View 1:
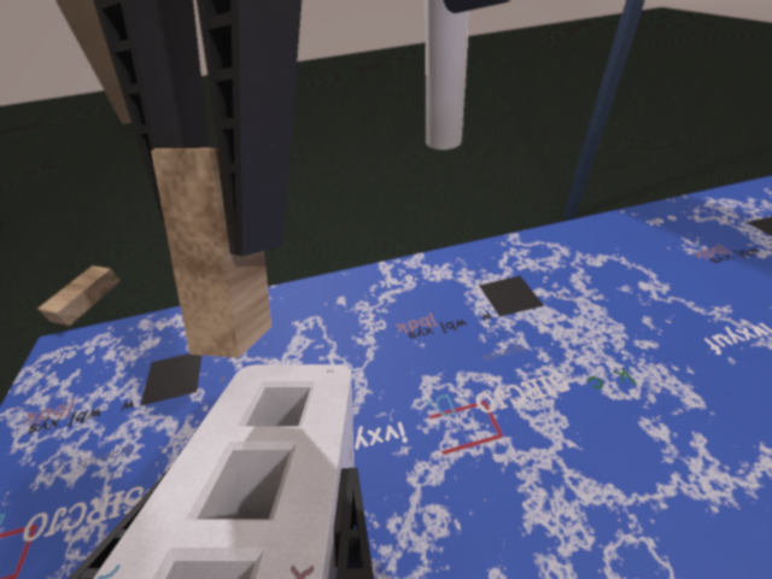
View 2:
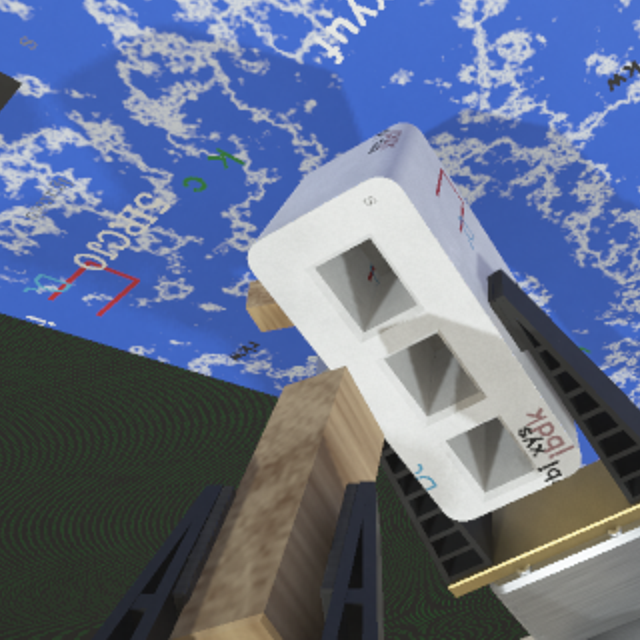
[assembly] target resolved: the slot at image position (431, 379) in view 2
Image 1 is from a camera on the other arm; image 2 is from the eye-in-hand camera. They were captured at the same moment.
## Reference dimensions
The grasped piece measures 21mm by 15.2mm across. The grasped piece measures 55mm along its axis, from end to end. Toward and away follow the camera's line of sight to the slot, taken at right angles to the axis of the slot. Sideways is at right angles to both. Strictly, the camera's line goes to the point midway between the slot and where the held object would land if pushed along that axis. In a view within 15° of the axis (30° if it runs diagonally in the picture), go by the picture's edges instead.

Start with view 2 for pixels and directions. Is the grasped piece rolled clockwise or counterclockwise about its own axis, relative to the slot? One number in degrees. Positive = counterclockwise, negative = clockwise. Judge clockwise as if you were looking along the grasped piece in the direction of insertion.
-8.9

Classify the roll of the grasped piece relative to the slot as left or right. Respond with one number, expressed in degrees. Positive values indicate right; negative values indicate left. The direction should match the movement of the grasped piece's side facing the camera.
8.9
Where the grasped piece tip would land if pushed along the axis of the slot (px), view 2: (360, 333)

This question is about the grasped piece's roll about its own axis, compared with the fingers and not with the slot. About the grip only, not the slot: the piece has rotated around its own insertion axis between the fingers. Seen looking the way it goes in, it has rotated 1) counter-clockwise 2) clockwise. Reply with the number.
1
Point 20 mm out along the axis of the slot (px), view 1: (239, 414)

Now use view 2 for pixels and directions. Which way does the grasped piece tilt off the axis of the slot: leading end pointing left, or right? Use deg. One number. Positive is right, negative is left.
0.2
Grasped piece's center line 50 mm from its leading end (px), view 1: (209, 170)

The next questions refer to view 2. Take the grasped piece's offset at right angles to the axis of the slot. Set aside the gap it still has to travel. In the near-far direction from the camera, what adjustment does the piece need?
Move it farther from the camera.

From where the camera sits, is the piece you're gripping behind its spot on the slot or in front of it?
In front
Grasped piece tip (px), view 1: (234, 340)
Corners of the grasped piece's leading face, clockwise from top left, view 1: (193, 354), (230, 326), (269, 329), (238, 358)

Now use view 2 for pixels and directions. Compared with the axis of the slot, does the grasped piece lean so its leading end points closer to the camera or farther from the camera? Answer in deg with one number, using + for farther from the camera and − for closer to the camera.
-0.2
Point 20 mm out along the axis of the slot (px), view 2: (425, 432)
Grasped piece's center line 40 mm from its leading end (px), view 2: (281, 577)
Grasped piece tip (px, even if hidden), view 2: (336, 409)
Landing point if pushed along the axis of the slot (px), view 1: (245, 421)
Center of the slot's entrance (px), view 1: (248, 475)
